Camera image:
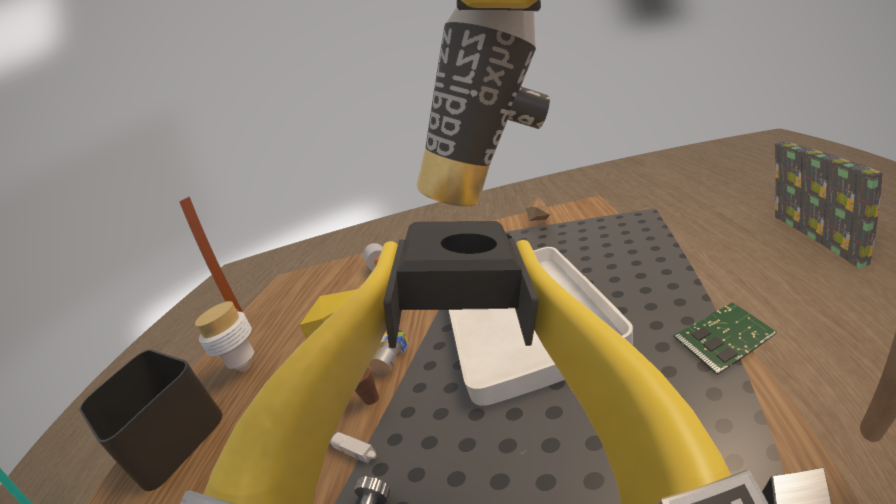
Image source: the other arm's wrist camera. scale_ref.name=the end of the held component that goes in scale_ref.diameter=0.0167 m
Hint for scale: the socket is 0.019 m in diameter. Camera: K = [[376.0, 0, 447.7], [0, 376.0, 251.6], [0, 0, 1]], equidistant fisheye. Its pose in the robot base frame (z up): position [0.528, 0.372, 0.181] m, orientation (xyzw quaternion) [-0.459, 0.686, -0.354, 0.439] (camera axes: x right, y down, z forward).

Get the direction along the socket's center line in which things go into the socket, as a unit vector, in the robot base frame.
[0.06, 0.26, -0.96]

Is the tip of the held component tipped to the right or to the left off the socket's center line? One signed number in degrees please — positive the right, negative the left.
-14.8

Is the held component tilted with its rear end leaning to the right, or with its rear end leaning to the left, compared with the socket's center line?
Right

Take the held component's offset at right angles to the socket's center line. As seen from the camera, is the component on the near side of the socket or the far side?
near

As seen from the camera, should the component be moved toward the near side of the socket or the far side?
far

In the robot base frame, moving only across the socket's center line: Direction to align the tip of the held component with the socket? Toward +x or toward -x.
+x

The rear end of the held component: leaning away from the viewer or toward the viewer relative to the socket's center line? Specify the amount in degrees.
2.2° toward

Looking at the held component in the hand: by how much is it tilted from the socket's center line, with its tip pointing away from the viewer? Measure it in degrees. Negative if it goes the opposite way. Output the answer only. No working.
+2.2

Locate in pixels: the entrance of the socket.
[468, 242]

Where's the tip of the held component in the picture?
[447, 194]

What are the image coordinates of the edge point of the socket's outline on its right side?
[497, 243]

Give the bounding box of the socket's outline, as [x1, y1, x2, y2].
[440, 233, 497, 253]

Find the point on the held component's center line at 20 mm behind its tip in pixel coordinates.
[467, 119]

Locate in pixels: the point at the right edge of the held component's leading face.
[476, 202]

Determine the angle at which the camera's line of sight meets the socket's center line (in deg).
68.8

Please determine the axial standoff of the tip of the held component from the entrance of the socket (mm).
22.3

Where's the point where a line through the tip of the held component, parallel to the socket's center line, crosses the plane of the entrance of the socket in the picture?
[448, 273]

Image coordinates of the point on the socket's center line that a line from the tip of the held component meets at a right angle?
[469, 177]

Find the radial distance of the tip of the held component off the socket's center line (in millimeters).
24.1

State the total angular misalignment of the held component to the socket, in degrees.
14.9
